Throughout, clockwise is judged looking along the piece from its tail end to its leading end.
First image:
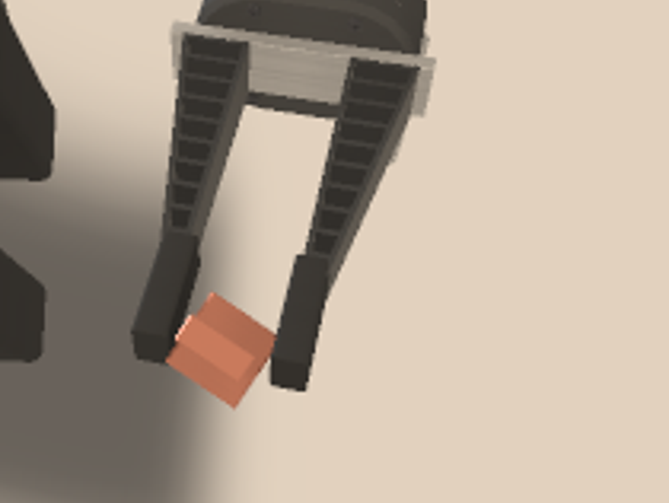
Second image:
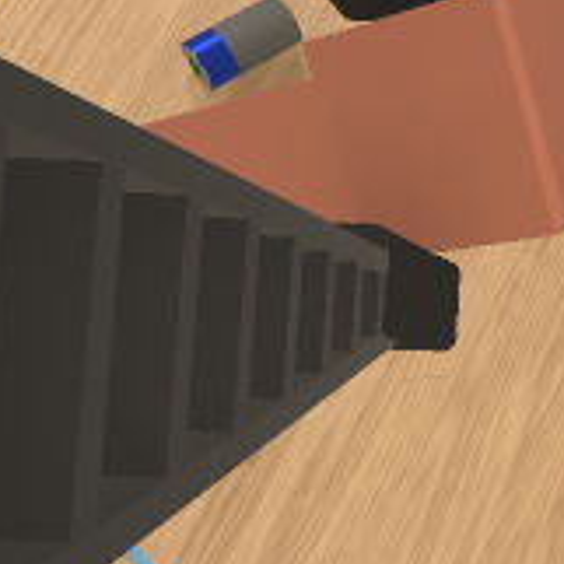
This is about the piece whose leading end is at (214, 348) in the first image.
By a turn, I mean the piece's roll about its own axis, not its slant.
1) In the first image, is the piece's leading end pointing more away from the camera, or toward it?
toward
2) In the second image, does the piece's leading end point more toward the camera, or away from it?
away
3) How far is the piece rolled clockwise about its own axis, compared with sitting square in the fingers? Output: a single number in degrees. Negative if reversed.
-23
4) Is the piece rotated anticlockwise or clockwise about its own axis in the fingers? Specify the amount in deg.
23° anticlockwise
